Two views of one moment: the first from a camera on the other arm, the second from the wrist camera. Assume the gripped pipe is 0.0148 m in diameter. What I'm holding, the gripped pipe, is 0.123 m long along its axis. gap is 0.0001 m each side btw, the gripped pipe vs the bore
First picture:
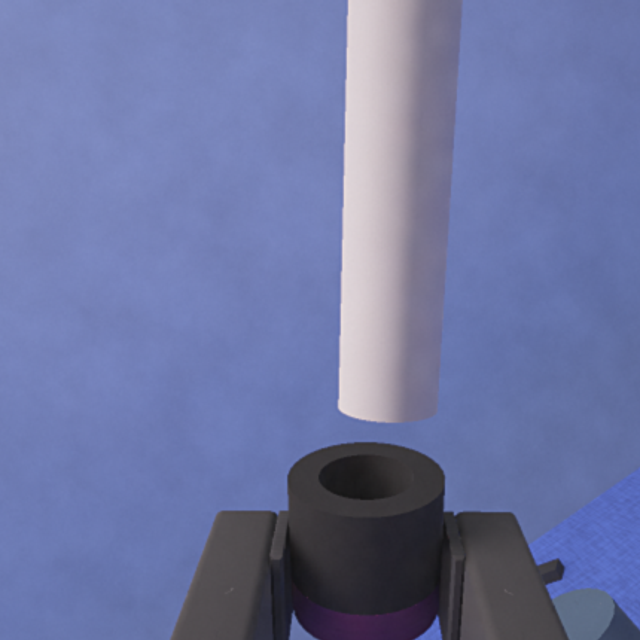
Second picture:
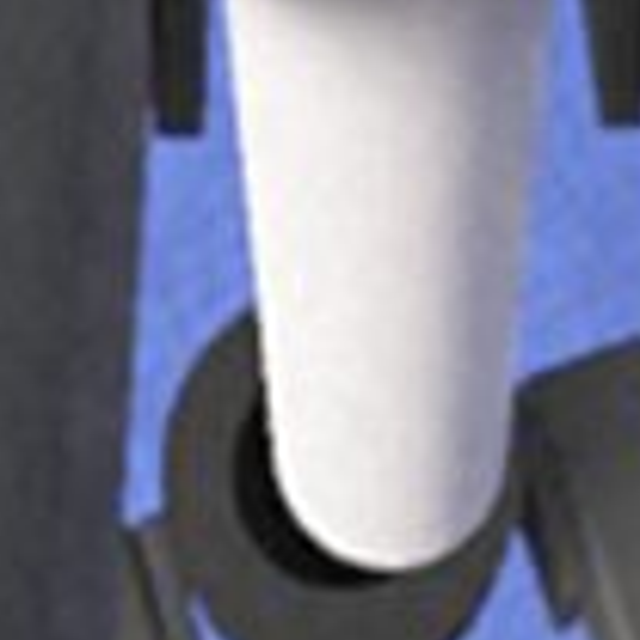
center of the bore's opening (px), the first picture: (366, 475)
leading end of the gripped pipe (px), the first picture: (388, 408)
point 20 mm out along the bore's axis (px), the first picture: (366, 355)
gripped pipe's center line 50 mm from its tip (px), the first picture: (403, 42)
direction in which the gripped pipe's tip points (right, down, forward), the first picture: [-0.03, 0.96, 0.27]
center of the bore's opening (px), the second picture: (340, 470)
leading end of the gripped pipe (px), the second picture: (391, 443)
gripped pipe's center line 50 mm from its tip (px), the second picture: (391, 179)
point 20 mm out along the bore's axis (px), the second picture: (338, 427)
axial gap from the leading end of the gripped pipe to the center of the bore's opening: 12.0 mm
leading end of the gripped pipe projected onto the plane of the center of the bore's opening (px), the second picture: (389, 468)
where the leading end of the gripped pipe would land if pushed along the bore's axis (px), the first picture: (386, 478)
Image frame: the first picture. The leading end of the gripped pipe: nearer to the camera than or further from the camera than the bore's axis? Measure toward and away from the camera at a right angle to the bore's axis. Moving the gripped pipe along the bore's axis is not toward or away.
nearer
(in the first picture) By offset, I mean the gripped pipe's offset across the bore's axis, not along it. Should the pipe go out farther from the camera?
Yes
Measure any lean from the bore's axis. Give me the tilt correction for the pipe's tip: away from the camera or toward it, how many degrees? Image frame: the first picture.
Away from the camera, 7°
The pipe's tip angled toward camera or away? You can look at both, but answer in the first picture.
toward
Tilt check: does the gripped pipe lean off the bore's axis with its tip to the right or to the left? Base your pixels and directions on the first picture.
left
